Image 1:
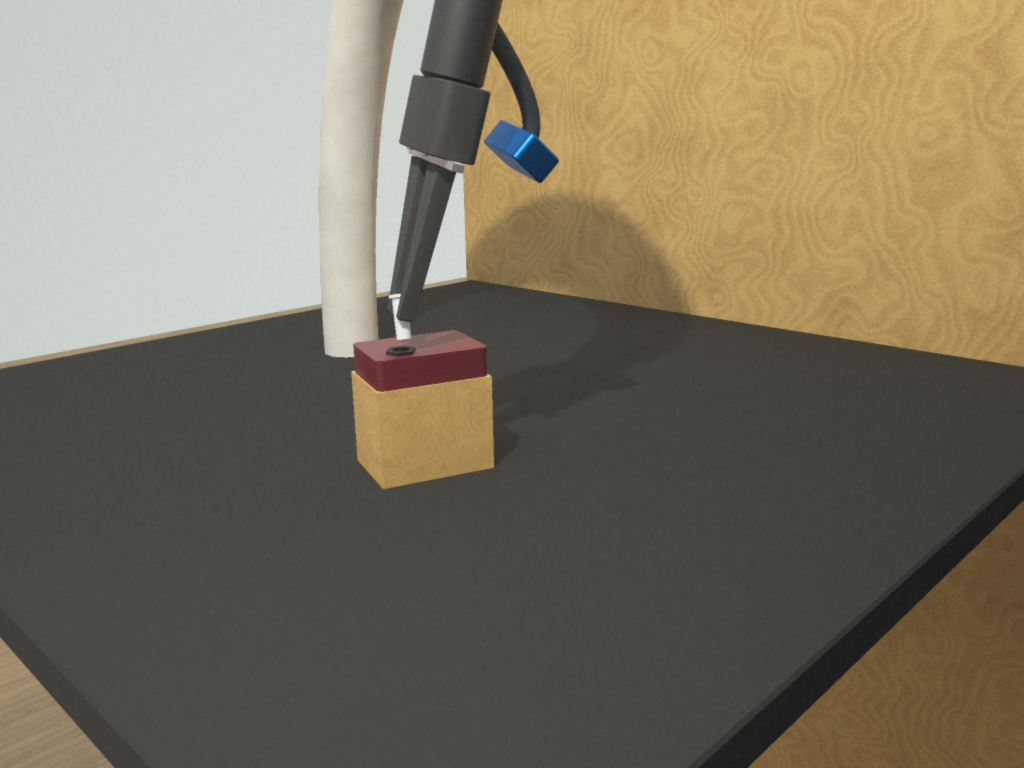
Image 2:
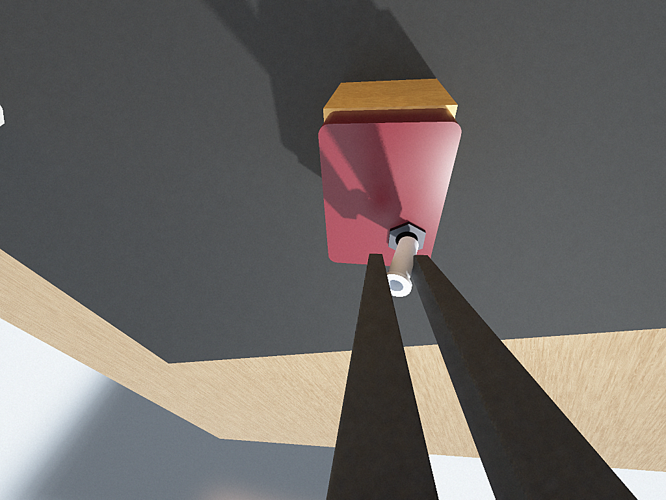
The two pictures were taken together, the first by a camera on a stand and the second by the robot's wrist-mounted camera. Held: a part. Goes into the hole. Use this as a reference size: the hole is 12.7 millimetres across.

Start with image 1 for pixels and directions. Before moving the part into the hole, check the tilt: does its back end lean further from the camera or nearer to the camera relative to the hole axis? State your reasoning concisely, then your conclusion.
If it were straight, the part would be seen about 77° from end-on
It's seen about 90° from end-on
Its back end leans 90 - 77 = 13° further from the camera, so its leading end points nearer to the camera
Answer: further

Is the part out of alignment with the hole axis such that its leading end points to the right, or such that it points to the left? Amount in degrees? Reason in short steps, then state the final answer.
Leading end at [404, 339]
30 mm back along its center line: [399, 298]
If it were straight, that would be at [402, 299]
The difference has a component of 2.8 px to the left
At about 1.37 px/mm, that's 2.8 / 1.37 = 2.0 mm
Its back end leans asin(2.0 / 30) = 4° that way, so its leading end points to the right
Answer: right, 4°
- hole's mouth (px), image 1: [400, 349]
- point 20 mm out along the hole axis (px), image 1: [399, 323]
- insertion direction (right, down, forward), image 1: [0.02, 0.96, 0.28]
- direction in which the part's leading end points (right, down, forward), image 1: [0.12, 0.99, 0.06]
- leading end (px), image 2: [408, 244]
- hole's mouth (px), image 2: [406, 240]
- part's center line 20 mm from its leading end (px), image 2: [401, 267]
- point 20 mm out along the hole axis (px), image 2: [408, 263]
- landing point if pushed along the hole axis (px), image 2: [407, 236]
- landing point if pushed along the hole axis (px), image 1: [404, 348]
